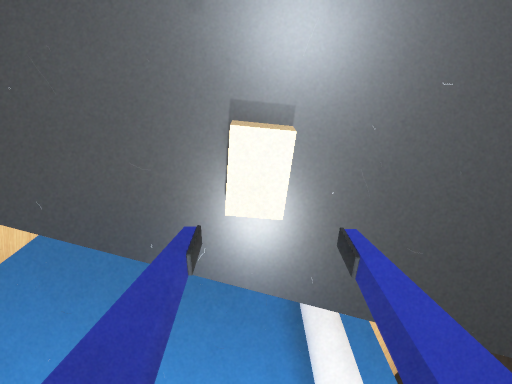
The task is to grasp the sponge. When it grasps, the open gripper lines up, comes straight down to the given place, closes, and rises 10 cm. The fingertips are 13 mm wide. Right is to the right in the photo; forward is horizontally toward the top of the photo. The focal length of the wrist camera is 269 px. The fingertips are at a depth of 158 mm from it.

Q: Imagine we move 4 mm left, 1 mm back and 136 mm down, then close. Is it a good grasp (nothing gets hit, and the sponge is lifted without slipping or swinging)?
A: Yes.
